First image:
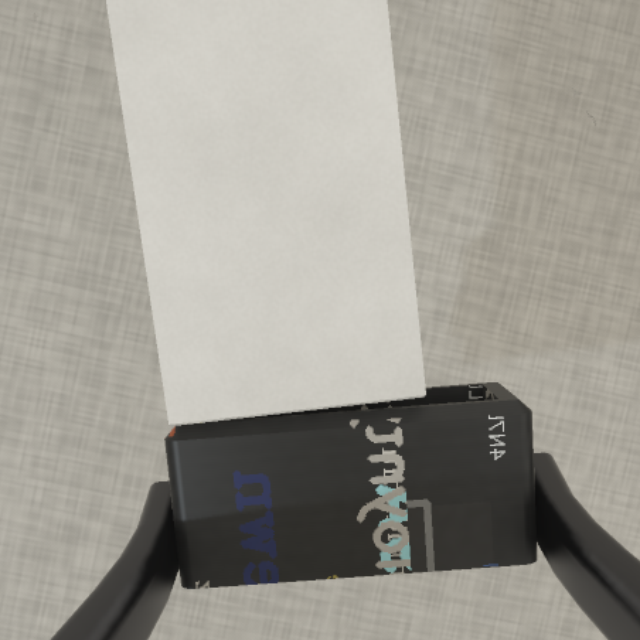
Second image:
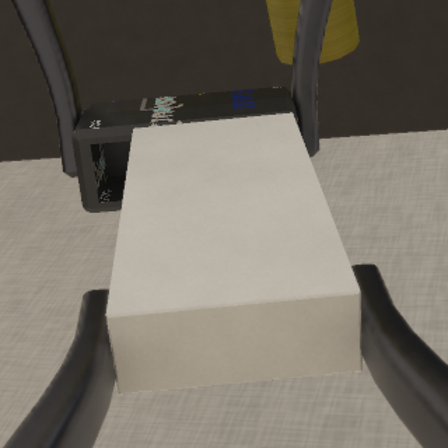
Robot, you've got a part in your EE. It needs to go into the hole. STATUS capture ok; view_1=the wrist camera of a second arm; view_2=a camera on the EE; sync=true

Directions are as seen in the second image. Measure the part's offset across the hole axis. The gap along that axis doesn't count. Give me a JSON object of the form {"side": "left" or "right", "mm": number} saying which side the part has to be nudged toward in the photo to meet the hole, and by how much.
{"side": "left", "mm": 12}
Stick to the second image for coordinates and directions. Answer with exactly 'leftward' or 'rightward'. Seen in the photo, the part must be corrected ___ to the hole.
leftward
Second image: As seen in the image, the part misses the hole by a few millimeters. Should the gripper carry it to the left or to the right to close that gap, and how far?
To the left, 12 mm
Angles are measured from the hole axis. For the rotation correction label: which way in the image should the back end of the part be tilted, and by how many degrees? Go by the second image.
Left, 2°
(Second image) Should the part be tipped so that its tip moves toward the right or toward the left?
Its tip should move toward the right.
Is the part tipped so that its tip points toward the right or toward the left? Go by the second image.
Its tip points toward the left.
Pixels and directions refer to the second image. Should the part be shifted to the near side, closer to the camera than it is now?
No
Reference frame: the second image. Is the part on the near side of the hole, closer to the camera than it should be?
Yes
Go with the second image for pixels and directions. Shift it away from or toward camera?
Away
